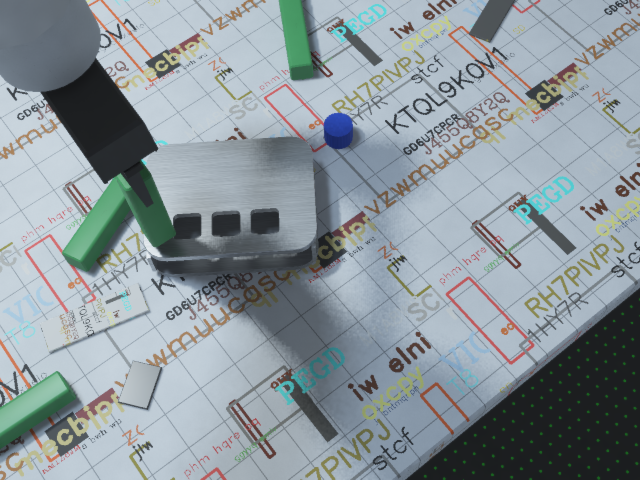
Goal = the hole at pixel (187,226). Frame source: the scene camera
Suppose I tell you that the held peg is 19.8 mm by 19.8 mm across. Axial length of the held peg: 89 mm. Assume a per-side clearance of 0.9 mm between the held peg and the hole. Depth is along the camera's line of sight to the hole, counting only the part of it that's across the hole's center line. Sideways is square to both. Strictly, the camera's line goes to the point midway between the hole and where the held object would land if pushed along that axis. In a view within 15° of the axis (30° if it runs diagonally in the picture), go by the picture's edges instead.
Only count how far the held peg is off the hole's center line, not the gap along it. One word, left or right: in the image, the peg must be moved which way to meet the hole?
right
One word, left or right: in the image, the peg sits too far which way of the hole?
left
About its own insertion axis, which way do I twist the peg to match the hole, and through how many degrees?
Clockwise, through 32.3 degrees.
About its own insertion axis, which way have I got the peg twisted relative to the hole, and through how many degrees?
Counterclockwise, through 32.3 degrees.
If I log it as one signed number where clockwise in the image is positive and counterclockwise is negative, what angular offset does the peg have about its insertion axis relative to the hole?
-32.3°
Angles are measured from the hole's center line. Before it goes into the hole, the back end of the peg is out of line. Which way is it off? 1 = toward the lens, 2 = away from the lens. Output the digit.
1
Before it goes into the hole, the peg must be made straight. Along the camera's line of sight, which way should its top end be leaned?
Away from the camera
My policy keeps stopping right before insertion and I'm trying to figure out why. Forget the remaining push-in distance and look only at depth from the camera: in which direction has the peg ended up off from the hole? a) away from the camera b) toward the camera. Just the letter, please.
b
